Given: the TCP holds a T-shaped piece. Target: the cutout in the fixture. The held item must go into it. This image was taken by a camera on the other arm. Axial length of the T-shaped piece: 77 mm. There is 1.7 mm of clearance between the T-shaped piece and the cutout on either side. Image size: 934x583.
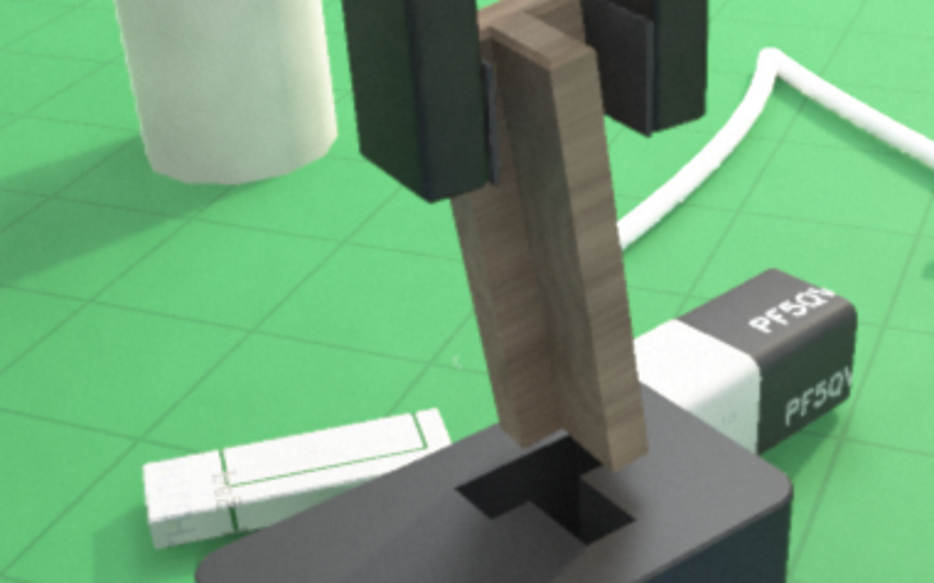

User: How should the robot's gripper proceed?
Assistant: Swing the T-shaped piece's top 6° right and 6° farther from the camera, pivoting on its tip. Twist it 4° counterclockwise, as seen from its top. Shift the T-shaped piece 5.6 mm left and 11.0 mm closer to the camera. Then guide it straight in.

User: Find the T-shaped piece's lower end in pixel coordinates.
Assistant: x=592, y=433

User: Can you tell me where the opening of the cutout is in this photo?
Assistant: x=562, y=494

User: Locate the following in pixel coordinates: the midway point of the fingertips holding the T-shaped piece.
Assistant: x=535, y=137

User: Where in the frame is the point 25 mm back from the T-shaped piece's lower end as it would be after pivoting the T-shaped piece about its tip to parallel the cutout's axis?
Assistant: x=590, y=310

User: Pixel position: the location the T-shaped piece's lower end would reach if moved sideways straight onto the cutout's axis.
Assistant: x=561, y=471

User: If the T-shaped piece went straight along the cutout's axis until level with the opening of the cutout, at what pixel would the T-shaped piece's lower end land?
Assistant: x=593, y=456
